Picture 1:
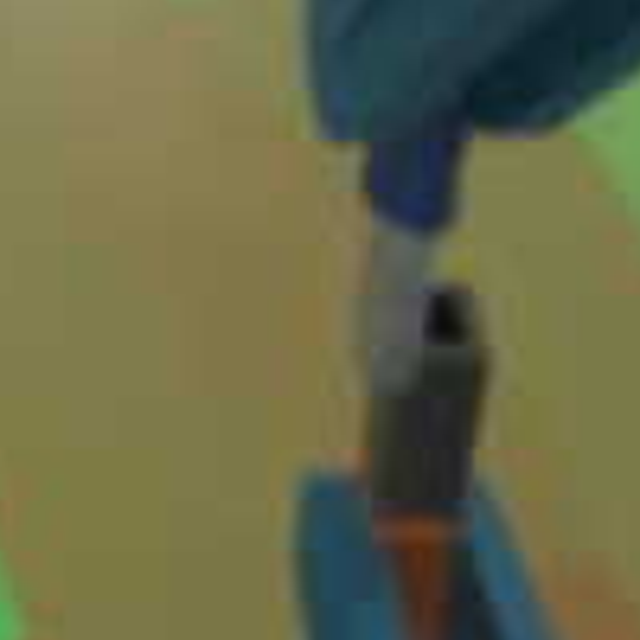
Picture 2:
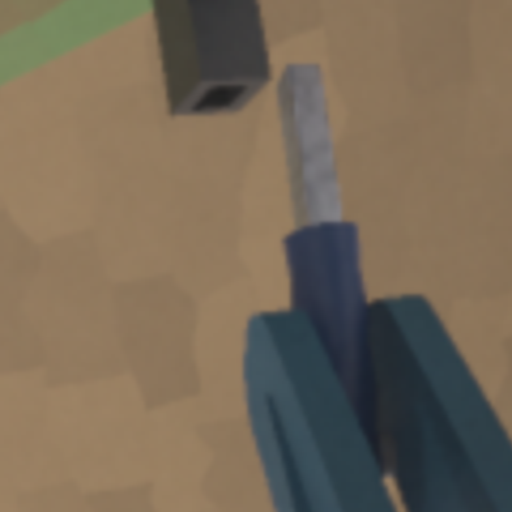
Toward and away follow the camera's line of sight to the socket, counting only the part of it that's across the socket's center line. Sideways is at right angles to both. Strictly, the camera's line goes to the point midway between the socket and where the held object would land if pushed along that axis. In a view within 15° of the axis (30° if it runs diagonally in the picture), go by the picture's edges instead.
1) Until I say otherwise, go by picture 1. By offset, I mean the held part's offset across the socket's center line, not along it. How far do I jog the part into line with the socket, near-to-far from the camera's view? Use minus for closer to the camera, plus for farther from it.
+6.8 mm
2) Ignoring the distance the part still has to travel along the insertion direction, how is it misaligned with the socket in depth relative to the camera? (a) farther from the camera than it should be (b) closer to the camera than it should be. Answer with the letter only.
b
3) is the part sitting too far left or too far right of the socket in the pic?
too far left
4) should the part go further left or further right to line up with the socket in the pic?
further right
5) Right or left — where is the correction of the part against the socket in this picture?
Right
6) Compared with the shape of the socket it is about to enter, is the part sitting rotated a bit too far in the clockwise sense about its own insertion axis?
No
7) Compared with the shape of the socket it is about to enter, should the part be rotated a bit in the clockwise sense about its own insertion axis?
Yes
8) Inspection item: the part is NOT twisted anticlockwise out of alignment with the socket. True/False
False
